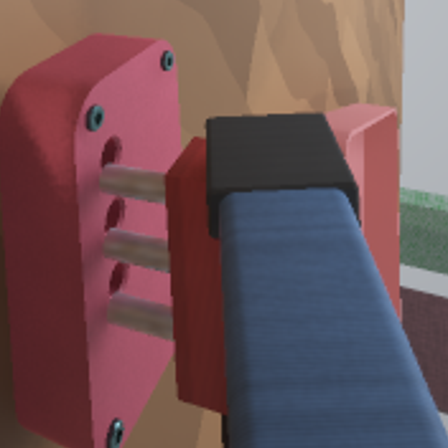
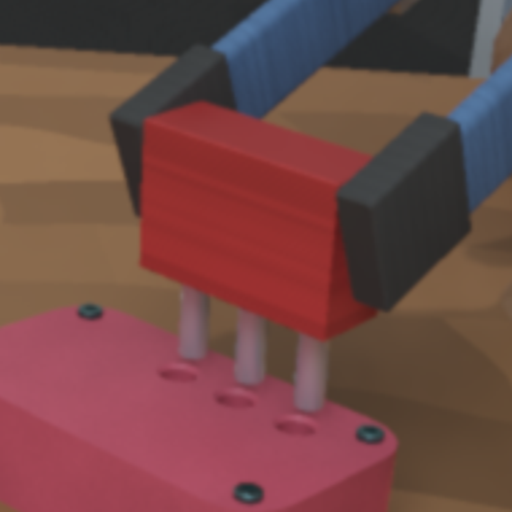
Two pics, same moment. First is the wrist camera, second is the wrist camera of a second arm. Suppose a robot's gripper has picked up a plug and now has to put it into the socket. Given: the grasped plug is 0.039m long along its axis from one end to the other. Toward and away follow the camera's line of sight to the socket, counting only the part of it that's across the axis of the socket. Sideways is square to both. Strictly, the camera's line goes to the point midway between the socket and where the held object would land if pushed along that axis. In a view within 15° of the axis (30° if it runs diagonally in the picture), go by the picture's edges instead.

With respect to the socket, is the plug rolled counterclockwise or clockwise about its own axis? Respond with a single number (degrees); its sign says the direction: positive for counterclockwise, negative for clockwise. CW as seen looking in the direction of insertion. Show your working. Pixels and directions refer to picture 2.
Across its leading end, its midline runs from [183, 348] to [319, 408]
Matched to the socket, that would run from [182, 348] to [320, 408]
So it's rolled about 0°
Final answer: 0
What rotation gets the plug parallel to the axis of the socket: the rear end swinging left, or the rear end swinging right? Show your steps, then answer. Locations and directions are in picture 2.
Leading end at [249, 377]
30 mm back along its center line: [261, 199]
If it were straight, that would be at [269, 197]
The difference has a component of 7.0 px left
At about 6.67 px/mm, that's 7.0 / 6.67 = 1.0 mm
Its rear end leans asin(1.0 / 30) = 2° that way, so its leading end points right
Final answer: Right
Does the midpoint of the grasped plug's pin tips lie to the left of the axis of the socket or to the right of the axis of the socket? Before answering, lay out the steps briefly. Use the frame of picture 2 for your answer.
Leading end at [249, 377], socket at [236, 398]
Gap along the axis ≈ 1.6 mm
Pushed straight in, it lands at [248, 386]
Its miss has a component of 10.9 px right
Scale that way ≈ 6.37 px/mm
Offset = 10.9 / 6.37 = 1.7 mm
Final answer: Right
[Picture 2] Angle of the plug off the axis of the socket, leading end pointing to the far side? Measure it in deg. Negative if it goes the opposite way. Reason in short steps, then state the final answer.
If it were straight, the plug would be seen about 66° from end-on
It's seen about 63° from end-on
Its rear end leans 66 - 63 = 3° to the near side, so its leading end points to the far side
Final answer: 3
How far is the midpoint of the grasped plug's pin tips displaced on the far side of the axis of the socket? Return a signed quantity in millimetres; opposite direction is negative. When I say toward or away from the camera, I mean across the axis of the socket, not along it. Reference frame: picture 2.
4.6
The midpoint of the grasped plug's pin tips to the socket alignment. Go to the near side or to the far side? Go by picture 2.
Near side
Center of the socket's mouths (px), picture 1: [115, 217]
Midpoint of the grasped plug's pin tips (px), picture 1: [109, 243]
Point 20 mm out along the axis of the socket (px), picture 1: [212, 242]
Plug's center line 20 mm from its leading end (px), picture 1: [213, 266]
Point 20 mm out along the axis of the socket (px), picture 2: [248, 278]
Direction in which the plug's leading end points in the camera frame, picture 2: [-0.03, 0.88, 0.47]
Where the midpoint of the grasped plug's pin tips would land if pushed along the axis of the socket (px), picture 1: [102, 241]
